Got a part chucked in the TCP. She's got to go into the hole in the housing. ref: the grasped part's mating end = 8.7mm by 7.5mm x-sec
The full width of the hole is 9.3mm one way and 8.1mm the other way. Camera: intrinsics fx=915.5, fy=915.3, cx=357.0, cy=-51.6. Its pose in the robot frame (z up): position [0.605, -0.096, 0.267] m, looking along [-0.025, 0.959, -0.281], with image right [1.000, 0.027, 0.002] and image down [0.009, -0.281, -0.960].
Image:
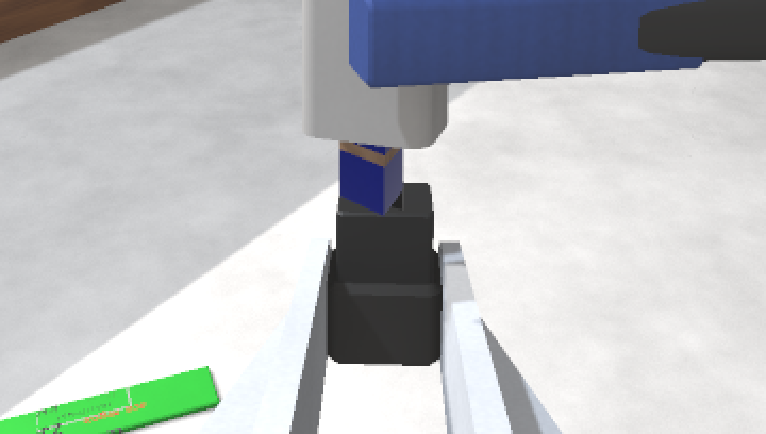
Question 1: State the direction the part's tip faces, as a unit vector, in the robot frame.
[0.00, -0.16, -0.99]
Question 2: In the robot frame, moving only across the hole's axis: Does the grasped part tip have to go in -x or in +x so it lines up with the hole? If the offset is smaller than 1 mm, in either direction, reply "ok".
+x
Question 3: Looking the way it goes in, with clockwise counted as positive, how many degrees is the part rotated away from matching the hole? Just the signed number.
+17
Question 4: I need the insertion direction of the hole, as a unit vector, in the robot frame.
[0.00, -0.16, -0.99]
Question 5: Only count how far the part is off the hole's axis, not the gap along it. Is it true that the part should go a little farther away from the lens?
Yes
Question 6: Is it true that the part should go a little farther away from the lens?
Yes
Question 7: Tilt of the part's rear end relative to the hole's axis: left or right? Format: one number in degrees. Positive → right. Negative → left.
0
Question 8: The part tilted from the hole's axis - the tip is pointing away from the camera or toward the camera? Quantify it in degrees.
0 degrees
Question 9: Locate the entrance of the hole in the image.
[385, 196]
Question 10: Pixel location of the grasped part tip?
[375, 201]
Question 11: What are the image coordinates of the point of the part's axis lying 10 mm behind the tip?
[376, 126]
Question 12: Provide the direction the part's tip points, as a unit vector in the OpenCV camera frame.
[-0.01, 0.99, 0.13]
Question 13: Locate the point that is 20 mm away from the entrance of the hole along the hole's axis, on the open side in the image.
[386, 72]
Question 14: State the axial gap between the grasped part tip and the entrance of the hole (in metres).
0.0091 m
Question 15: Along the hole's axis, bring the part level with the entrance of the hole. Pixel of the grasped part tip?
[374, 267]
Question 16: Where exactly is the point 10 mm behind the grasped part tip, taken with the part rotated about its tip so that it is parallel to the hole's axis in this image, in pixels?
[376, 126]
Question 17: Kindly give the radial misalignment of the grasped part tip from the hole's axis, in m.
0.0236 m
